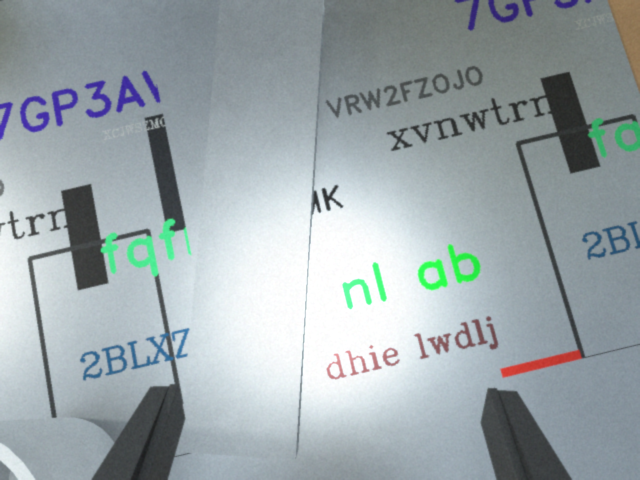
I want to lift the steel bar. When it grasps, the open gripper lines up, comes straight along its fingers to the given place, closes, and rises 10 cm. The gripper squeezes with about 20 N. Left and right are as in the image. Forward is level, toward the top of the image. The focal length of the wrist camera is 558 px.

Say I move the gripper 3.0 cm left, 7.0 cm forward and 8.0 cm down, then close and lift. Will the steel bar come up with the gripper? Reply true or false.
false

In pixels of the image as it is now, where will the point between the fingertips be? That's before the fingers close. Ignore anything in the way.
(252, 182)
